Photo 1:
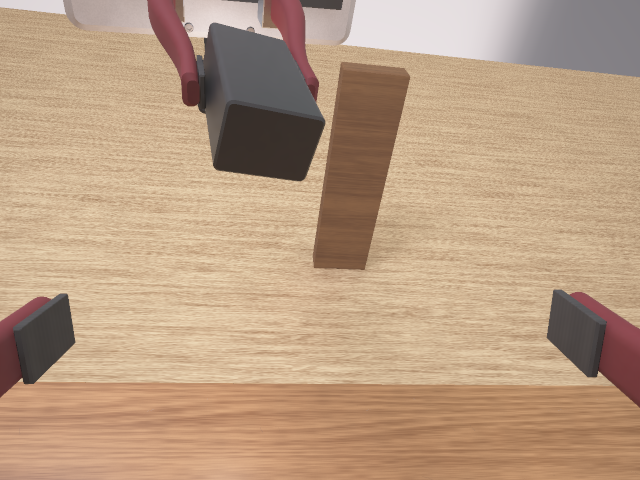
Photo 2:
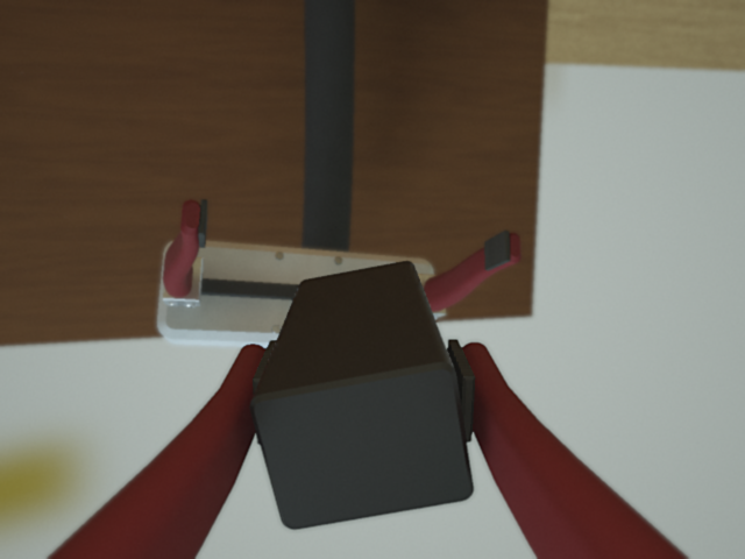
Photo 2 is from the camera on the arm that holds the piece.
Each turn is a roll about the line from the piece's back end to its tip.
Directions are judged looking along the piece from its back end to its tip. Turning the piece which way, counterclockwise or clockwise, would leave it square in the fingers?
clockwise
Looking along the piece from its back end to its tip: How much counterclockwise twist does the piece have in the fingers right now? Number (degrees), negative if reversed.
11
